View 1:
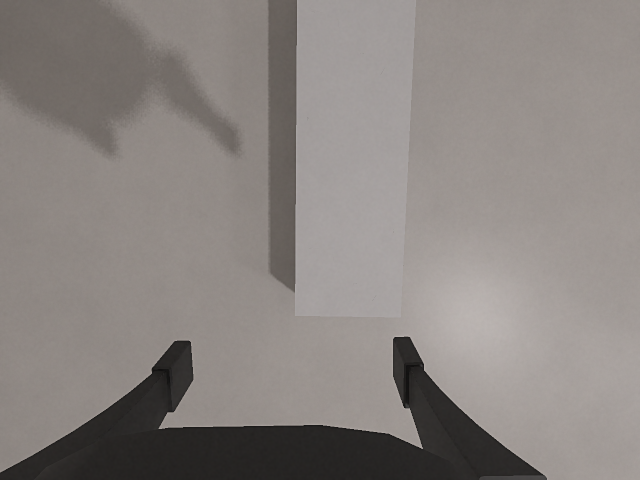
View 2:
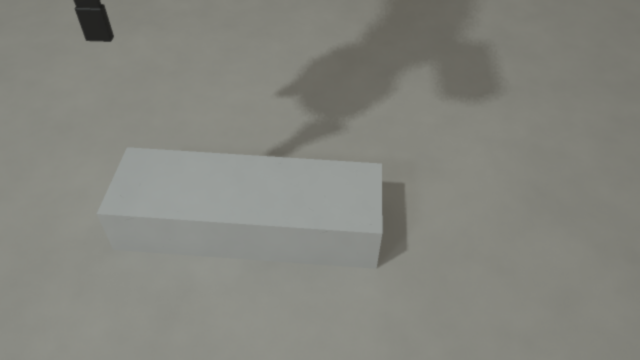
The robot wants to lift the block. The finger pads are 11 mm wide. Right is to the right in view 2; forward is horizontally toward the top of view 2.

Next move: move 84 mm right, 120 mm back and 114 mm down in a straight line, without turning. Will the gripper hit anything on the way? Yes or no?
No
